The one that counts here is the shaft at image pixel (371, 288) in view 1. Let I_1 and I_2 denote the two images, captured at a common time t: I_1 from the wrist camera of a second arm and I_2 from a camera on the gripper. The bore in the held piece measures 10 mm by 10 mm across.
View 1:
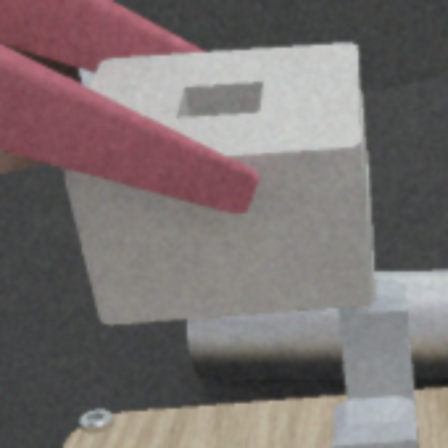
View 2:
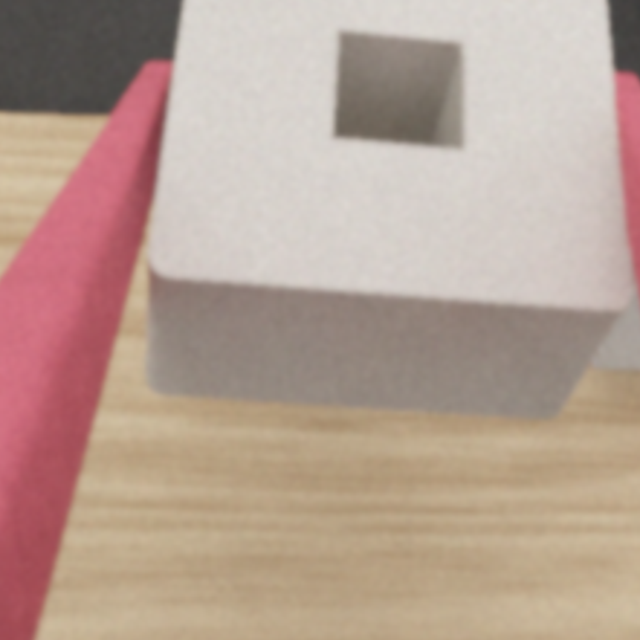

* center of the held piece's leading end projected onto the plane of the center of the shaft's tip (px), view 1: [253, 307]
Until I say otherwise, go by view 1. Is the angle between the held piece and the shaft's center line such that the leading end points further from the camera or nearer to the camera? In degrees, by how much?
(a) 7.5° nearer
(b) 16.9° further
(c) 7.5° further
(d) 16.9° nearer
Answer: c
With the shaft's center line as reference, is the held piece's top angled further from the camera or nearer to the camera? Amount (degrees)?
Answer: nearer, 7.5°
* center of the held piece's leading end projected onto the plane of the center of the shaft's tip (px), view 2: [364, 263]
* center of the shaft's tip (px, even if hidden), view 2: [332, 115]
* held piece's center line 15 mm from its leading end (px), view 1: [228, 145]
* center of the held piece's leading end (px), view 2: [364, 220]
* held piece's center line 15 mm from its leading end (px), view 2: [389, 130]
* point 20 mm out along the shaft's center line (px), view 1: [358, 146]
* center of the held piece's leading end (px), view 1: [245, 251]
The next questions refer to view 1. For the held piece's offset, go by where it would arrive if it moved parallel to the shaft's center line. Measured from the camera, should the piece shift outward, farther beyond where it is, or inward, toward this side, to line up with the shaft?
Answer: Outward
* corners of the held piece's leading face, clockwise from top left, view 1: [133, 203], [370, 186], [376, 306], [98, 327]
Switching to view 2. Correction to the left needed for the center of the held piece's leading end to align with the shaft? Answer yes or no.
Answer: yes
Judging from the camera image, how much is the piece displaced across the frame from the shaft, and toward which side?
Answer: 2.8 mm toward the right
